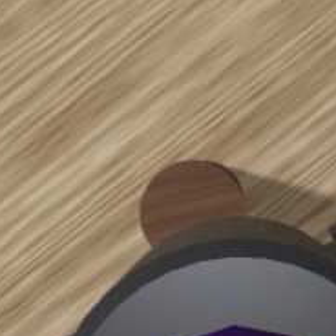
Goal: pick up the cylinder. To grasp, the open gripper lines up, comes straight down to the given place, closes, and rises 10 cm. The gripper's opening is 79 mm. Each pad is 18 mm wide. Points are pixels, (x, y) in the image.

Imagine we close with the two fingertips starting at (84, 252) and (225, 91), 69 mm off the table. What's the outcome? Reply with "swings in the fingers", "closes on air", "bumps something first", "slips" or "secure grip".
slips
